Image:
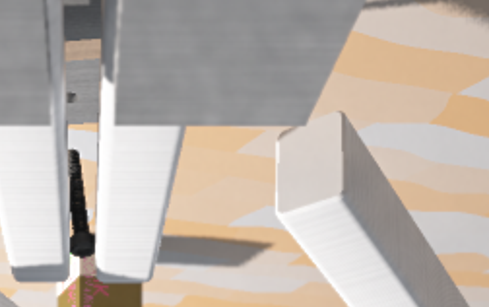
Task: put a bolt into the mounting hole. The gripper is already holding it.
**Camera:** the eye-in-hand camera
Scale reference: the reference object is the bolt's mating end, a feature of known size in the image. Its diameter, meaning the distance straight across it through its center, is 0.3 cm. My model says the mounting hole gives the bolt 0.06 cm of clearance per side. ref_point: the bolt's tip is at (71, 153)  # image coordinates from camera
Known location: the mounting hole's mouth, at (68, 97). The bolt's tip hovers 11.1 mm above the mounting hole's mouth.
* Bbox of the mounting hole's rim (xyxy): [57, 92, 79, 102]
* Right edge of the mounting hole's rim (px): (79, 97)
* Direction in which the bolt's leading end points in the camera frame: [-0.10, -0.87, 0.48]
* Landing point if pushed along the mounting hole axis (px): (71, 97)

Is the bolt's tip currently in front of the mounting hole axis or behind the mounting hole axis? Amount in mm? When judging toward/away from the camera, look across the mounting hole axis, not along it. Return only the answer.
0 mm

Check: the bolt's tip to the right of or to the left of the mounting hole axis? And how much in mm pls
Right, 1 mm

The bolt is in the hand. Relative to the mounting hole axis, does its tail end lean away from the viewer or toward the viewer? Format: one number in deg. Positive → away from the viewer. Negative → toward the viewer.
-16

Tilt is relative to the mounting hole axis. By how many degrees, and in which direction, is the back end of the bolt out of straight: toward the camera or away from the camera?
16°, toward the camera

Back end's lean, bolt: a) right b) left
a

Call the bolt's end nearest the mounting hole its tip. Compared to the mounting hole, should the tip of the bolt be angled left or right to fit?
Right.
